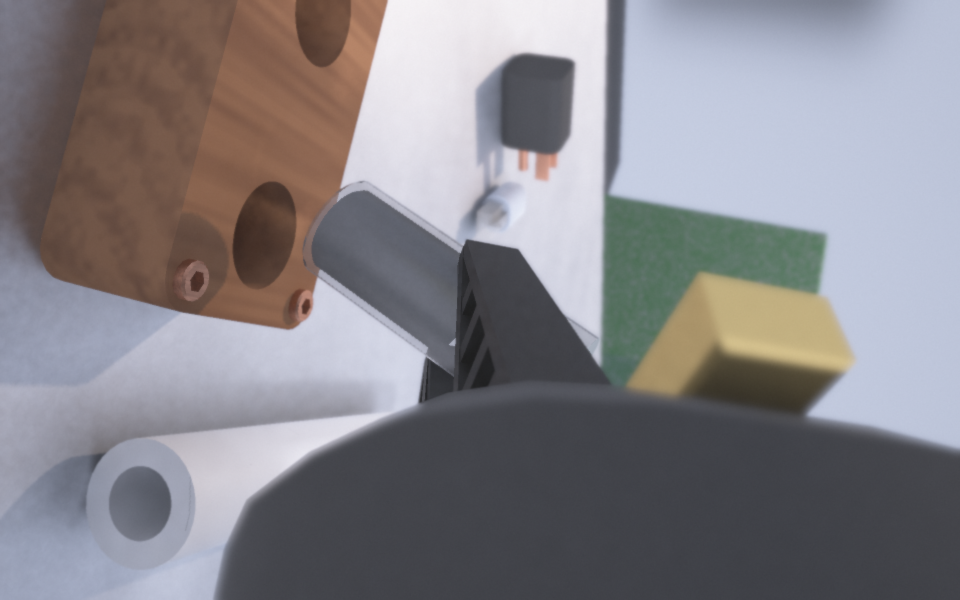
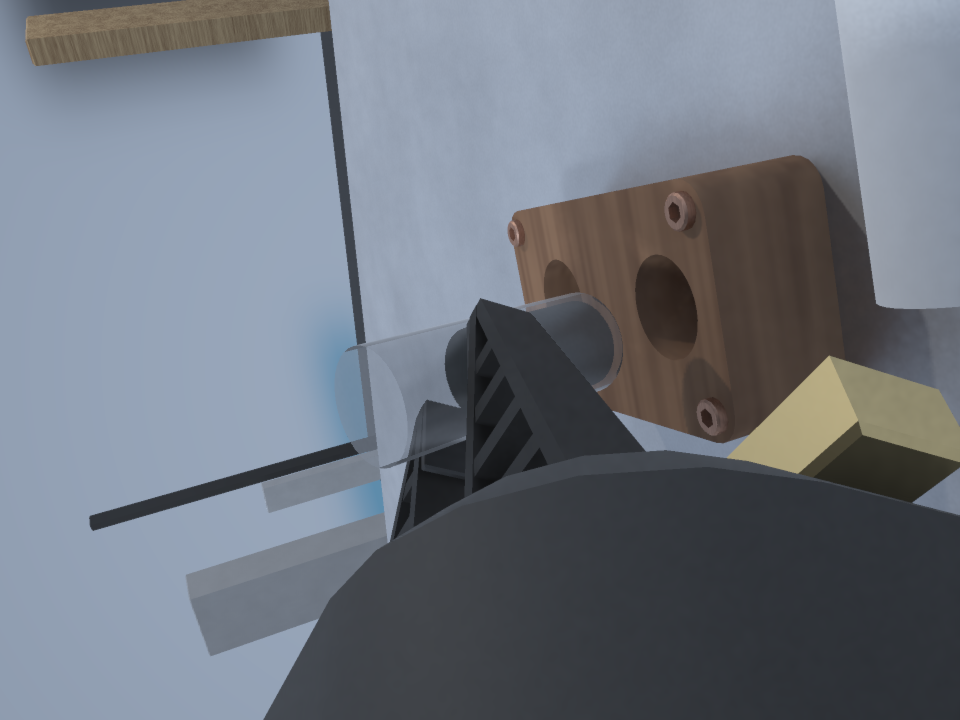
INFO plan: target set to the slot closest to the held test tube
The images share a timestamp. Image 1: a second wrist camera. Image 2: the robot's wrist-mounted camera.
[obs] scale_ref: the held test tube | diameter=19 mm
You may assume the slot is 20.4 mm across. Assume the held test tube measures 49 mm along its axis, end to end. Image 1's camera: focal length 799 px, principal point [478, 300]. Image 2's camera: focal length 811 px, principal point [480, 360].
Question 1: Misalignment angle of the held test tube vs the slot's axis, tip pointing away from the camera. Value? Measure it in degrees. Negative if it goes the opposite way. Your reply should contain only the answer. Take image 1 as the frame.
-1
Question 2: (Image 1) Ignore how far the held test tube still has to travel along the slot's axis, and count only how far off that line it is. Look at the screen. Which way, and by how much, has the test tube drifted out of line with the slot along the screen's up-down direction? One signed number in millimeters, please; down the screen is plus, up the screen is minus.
-4.7 mm
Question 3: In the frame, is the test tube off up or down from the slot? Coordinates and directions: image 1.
up
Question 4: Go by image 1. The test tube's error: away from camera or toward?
Toward the camera.
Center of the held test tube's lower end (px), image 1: [336, 224]
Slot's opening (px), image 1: [266, 235]
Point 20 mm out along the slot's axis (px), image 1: [362, 257]
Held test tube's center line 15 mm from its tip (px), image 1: [402, 270]
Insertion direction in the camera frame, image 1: [-0.93, -0.21, 0.29]
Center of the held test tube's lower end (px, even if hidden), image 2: [586, 341]
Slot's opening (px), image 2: [664, 307]
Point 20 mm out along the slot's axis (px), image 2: [570, 332]
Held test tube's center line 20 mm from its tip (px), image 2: [509, 364]
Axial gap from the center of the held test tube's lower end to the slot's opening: 15.1 mm
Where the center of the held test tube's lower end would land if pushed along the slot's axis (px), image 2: [654, 323]
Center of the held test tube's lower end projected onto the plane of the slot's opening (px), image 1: [263, 208]
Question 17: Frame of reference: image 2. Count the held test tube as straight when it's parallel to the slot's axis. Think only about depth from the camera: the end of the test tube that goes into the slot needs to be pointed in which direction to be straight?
Toward the camera
